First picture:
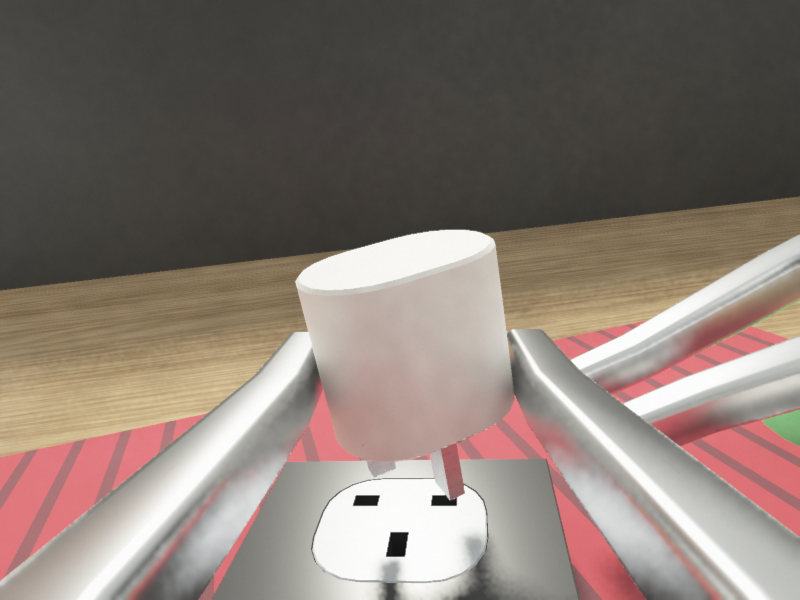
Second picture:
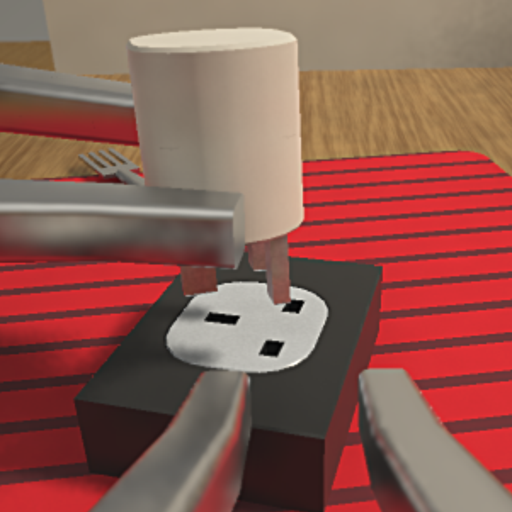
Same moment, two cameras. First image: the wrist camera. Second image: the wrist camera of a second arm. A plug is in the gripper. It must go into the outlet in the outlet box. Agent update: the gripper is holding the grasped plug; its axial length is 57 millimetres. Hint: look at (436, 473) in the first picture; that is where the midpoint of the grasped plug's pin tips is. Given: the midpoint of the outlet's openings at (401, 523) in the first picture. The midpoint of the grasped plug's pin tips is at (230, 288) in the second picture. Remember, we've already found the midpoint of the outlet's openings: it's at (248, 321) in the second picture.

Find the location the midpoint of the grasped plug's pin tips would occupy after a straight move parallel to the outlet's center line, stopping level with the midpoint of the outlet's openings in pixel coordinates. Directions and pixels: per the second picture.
(234, 342)
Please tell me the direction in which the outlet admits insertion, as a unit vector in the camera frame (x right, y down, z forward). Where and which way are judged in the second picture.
[0.02, 0.84, 0.54]
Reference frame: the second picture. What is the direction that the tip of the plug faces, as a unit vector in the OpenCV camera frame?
[0.05, 0.89, 0.45]
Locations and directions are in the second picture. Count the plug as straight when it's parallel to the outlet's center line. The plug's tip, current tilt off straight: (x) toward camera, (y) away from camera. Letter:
x
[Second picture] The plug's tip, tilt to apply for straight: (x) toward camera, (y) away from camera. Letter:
y
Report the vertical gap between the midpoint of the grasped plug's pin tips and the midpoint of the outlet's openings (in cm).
1.58
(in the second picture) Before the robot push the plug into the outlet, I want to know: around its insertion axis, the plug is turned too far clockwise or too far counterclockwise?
Too far counterclockwise
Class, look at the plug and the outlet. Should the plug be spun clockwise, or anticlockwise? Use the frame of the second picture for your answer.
clockwise
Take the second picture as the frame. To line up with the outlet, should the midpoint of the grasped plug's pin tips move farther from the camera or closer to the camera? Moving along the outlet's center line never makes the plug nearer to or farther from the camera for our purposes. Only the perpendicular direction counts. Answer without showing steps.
Farther
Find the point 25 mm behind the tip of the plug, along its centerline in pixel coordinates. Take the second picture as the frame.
(221, 187)
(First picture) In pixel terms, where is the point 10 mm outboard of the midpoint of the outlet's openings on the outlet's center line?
(397, 491)
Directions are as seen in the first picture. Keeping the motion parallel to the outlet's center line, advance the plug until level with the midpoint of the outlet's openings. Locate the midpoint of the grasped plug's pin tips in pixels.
(440, 525)
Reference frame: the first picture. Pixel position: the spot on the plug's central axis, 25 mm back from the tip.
(419, 386)
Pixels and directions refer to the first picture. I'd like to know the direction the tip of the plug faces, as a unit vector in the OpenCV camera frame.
[0.18, 0.92, 0.33]
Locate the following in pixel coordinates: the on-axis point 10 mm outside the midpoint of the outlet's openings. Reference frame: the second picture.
(247, 289)
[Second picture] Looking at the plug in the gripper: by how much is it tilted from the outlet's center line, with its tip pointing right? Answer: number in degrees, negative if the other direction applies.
1
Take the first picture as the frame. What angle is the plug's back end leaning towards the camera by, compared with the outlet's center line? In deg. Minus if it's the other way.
2
